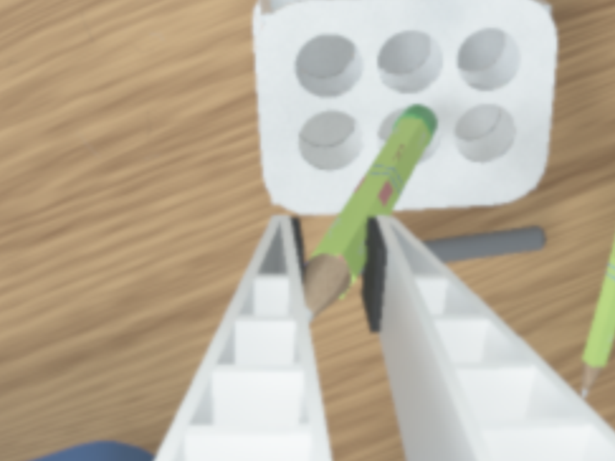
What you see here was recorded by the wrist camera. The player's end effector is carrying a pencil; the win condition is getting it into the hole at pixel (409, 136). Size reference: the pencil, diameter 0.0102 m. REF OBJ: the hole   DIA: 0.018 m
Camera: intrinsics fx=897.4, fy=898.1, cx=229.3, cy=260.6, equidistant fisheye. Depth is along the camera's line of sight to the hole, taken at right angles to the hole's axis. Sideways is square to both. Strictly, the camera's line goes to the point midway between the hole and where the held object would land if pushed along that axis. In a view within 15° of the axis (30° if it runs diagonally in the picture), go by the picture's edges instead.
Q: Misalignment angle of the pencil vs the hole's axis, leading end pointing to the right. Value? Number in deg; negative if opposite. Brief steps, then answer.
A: Leading end at [419, 121]
50 mm back along its center line: [374, 198]
If it were straight, that would be at [462, 214]
The difference has a component of 74.1 px to the left
At about 4.71 px/mm, that's 74.1 / 4.71 = 15.7 mm
Its tail end leans asin(15.7 / 50) = 18° that way, so its leading end points to the right
So: 18
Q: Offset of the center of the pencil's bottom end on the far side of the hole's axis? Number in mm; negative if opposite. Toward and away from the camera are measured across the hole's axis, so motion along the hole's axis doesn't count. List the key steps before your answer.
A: Leading end at [419, 121], hole at [409, 136]
Gap along the axis ≈ 9.4 mm
Pushed straight in, it lands at [412, 107]
Its miss has a component of 25.0 px nearer to the camera
Scale that way ≈ 3.34 px/mm
Offset = 25.0 / 3.34 = 7.5 mm
So: -7.5
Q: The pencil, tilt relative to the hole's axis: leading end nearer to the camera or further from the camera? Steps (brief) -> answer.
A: Leading end at [419, 121]
50 mm back along its center line: [374, 198]
If it were straight, that would be at [462, 214]
The difference has a component of 42.2 px nearer to the camera
At about 4.09 px/mm, that's 42.2 / 4.09 = 10.3 mm
Its tail end leans asin(10.3 / 50) = 12° that way, so its leading end points further from the camera
So: further
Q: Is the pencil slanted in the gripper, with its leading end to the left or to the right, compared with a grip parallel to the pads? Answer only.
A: right
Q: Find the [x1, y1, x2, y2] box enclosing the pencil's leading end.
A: [404, 106, 434, 136]
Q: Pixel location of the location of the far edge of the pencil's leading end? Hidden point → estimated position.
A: [424, 135]
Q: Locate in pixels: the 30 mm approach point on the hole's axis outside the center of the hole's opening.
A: [430, 187]
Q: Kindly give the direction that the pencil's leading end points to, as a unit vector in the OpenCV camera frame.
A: [0.37, -0.46, 0.81]
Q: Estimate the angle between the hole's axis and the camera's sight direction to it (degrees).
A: 26°
